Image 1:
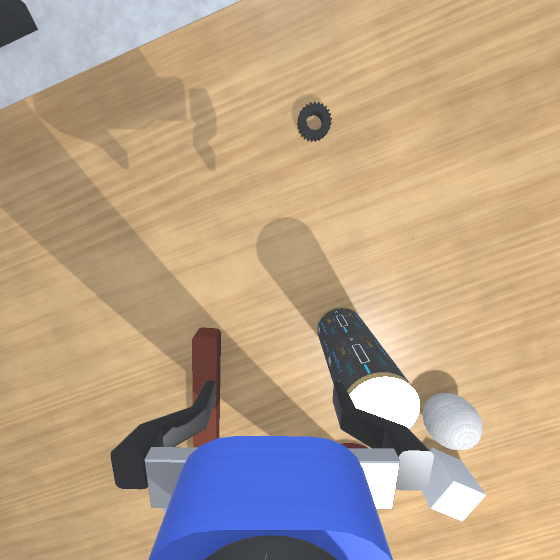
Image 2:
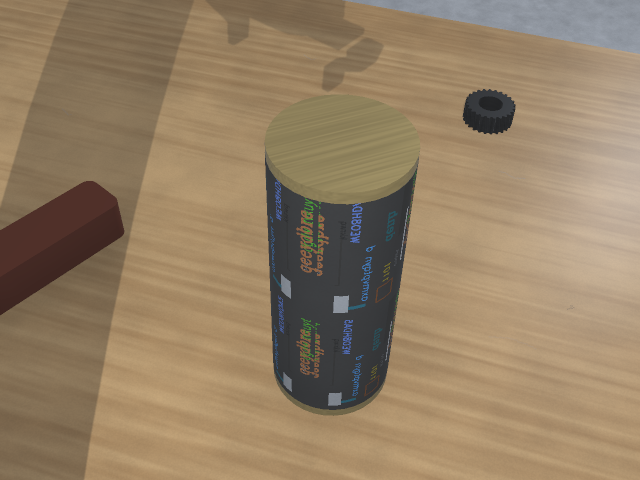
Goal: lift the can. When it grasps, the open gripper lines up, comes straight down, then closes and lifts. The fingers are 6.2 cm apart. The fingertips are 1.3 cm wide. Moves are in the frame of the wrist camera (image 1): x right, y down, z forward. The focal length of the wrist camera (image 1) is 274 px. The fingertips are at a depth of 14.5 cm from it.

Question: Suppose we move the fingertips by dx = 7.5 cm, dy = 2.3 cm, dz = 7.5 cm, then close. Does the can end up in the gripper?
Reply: Yes

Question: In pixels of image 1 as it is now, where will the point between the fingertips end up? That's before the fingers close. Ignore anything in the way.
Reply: (369, 382)

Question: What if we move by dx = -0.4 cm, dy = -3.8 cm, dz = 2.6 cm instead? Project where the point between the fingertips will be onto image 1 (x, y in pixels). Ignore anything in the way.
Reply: (268, 313)

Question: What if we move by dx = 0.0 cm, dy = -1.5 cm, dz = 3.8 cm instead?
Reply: (275, 346)

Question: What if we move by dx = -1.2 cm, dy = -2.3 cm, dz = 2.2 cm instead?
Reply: (255, 338)

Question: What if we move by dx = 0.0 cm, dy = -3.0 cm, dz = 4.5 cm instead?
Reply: (275, 321)
